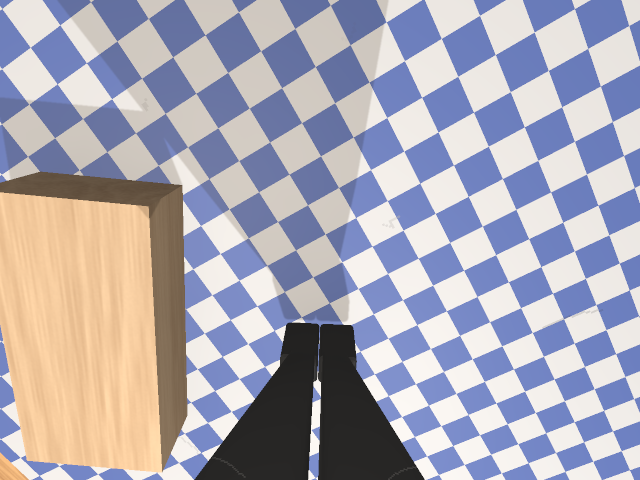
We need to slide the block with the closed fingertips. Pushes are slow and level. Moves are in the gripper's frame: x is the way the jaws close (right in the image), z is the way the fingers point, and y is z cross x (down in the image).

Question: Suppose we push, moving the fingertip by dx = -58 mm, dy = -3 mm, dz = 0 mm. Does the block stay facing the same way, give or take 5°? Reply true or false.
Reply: true

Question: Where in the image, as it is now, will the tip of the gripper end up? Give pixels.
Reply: [117, 318]

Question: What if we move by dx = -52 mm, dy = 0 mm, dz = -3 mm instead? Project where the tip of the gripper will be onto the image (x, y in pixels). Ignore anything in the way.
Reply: [134, 331]
